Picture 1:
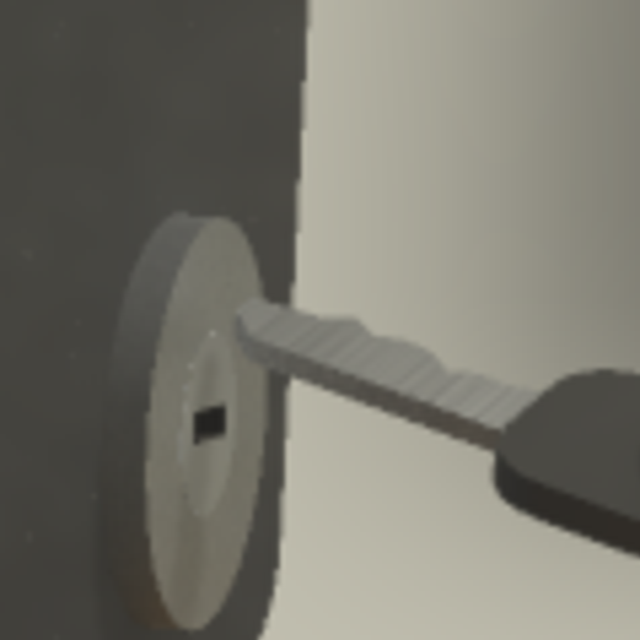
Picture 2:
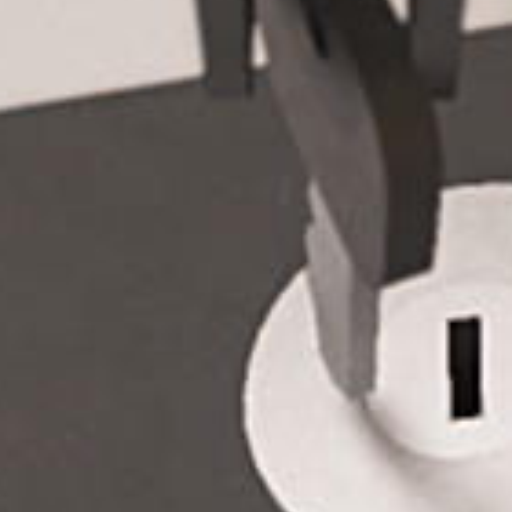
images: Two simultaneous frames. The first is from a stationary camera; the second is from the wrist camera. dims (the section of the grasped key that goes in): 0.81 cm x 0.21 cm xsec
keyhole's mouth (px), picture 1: [208, 423]
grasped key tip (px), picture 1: [242, 316]
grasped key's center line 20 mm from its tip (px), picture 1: [474, 402]
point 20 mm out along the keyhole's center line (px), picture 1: [464, 442]
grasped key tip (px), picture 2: [339, 363]
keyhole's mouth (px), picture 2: [465, 368]
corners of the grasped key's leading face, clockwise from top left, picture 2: [318, 353], [347, 343], [360, 373], [332, 383]
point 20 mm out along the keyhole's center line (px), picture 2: [399, 186]
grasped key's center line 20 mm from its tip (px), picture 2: [340, 216]
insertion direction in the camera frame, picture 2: [0.25, 0.48, 0.84]
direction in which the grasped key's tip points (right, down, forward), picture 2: [0.00, 0.37, 0.93]
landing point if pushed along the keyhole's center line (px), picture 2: [347, 380]
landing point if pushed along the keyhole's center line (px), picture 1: [215, 314]
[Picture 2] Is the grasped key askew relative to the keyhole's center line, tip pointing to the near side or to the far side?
far side
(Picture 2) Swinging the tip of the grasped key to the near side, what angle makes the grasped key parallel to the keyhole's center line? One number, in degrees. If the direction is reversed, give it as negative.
13
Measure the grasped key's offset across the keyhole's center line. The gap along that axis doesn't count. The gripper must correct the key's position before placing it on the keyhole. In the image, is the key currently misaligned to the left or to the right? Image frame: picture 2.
To the left
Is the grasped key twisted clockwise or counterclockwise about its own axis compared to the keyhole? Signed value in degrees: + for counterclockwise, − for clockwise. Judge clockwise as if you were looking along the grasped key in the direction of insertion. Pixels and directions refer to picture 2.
21
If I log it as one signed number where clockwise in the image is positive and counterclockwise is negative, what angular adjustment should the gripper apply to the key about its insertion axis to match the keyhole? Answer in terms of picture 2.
21°
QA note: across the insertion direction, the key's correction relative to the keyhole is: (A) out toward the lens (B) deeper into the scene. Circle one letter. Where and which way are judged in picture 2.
A
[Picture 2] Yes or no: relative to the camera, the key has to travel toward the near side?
Yes
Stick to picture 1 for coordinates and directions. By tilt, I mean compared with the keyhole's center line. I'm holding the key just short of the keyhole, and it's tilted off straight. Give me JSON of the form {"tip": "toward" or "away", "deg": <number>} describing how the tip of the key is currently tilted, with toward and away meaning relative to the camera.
{"tip": "away", "deg": 7}
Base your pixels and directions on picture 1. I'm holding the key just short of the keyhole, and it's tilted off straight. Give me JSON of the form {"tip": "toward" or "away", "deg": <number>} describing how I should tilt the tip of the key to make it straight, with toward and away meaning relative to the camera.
{"tip": "toward", "deg": 7}
